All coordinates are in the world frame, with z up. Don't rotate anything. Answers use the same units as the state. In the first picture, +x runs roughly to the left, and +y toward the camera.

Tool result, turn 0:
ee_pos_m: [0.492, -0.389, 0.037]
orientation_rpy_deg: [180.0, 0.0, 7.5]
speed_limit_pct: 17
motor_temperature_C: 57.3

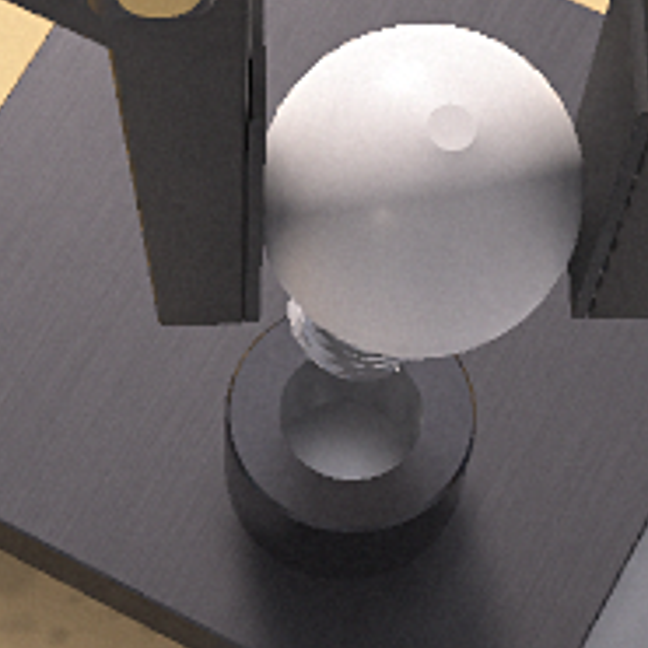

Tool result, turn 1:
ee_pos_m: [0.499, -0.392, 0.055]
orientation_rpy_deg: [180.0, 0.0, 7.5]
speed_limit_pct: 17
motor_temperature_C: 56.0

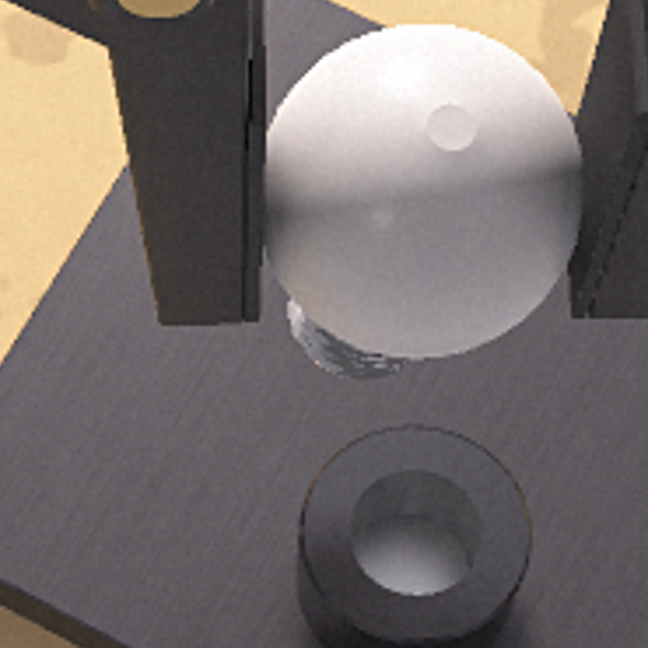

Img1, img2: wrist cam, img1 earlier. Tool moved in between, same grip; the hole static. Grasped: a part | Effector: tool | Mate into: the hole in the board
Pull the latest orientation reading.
[180.0, 0.0, 7.5]
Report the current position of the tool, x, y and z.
[0.499, -0.392, 0.055]
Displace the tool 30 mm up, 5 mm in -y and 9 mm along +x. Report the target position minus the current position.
[0.009, -0.005, 0.030]
